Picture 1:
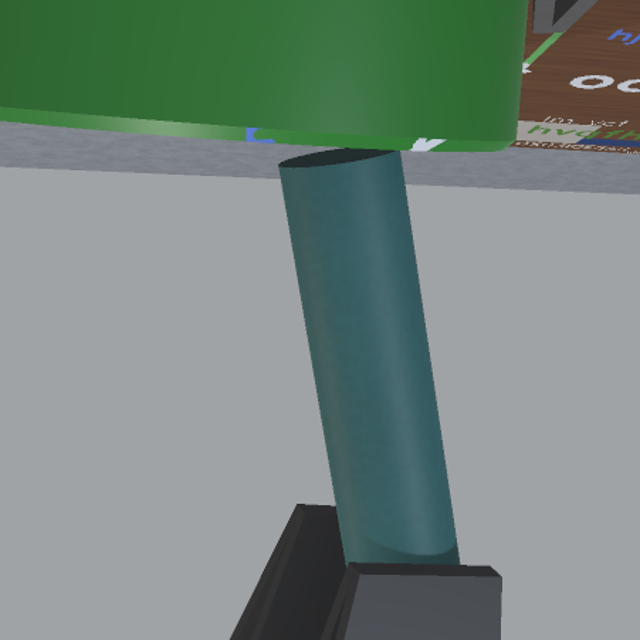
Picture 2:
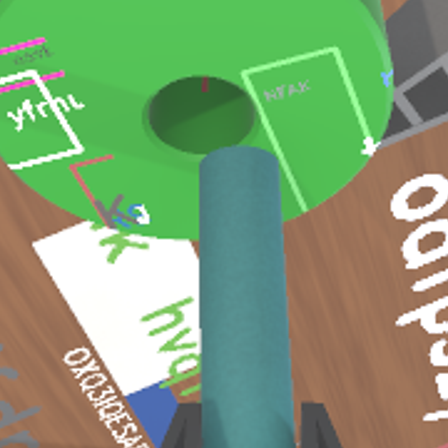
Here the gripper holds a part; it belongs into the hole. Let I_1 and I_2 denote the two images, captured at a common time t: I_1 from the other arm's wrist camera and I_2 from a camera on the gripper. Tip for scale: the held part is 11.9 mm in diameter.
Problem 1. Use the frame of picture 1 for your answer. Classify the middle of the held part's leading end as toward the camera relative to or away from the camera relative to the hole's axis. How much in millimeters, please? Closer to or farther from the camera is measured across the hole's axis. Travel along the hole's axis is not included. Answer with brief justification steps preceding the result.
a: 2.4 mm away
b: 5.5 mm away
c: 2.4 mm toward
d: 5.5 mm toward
Picture 1: leading end at (339, 155), hole at (246, 127)
Picture 2: leading end at (238, 167), hole at (201, 120)
Let g be the gap along the axis, d the offset away from picture 1's camera, and s the offset to the right in picture 1
s ≈ 9.1 mm
In picture 1 it looks 2.1 mm out along the axis: 1.0 g - 0.04 d = 2.1
In picture 2 it looks 5.7 mm across the axis (right is positive): -0.92 d + 0.38 s = 5.7
Solving: g = 2.0 mm, d = -2.4 mm
So: c
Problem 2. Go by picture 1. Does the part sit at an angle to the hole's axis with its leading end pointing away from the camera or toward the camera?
toward
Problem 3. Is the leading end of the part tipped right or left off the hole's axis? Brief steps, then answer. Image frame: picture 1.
Leading end at (339, 155)
30 mm back along its center line: (384, 440)
If it were straight, that would be at (318, 452)
The difference has a component of 65.8 px right
At about 9.84 px/mm, that's 65.8 / 9.84 = 6.7 mm
Its back end leans asin(6.7 / 30) = 13° that way, so its leading end points left
So: left
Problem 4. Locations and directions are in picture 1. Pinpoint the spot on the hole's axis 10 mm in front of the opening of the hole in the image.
(240, 228)
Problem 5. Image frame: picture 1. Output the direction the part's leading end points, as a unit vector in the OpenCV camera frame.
[-0.12, -0.97, -0.20]
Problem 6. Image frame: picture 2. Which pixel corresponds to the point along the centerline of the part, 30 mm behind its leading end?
(245, 364)
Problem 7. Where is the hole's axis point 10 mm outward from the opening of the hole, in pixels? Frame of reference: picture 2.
(200, 170)
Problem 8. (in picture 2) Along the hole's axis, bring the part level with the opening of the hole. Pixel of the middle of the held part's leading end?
(238, 157)
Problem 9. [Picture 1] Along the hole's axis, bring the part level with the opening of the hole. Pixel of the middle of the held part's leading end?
(340, 135)
